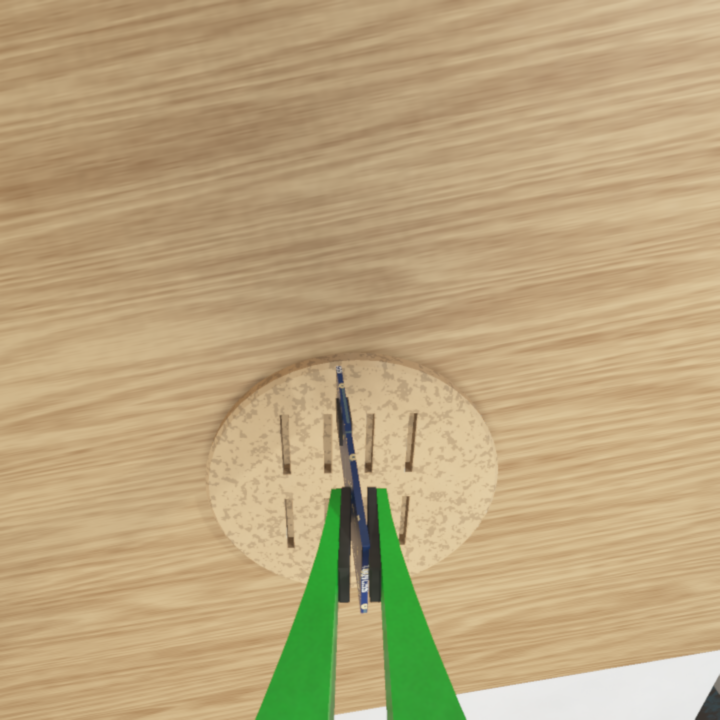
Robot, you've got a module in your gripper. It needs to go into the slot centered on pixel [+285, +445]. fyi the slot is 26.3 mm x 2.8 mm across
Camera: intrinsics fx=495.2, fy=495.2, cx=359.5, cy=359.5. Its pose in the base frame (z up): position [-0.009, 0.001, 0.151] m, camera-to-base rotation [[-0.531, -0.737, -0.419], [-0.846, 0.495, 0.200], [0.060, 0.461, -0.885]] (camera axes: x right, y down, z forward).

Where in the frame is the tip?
[339, 398]
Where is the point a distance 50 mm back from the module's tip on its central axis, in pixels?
[359, 540]
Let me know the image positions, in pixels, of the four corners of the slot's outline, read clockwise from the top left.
[279, 415], [287, 415], [290, 474], [283, 474]
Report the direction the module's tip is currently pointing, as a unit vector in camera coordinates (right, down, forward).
[-0.12, -0.57, 0.81]
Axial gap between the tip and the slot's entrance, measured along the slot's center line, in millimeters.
14.7 mm
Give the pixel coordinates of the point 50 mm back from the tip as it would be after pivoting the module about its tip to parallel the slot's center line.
[344, 521]
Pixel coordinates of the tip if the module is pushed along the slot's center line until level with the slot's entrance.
[338, 375]
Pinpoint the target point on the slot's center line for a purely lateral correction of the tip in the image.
[282, 473]
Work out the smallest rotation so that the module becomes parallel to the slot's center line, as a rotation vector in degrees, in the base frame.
[1, 9, 0]
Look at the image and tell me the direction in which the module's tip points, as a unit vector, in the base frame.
[0.15, -0.02, -0.99]
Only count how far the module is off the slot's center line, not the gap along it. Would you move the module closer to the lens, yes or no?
No
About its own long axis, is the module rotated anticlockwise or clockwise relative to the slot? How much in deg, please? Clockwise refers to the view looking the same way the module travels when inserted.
anticlockwise, 1.5°
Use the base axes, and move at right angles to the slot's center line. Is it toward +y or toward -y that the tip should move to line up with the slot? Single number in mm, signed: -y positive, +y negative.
-31.4
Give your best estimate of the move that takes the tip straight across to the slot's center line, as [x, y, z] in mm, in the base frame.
[-13.6, 31.4, 0.0]
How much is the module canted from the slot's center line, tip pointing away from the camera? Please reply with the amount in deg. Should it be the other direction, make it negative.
-7.5
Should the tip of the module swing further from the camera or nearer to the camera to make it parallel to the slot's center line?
further
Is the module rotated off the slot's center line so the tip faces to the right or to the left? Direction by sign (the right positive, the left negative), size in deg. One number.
-4.4
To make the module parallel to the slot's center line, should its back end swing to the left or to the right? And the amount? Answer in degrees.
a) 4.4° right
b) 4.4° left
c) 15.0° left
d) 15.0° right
b
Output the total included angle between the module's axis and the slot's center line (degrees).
8.7°
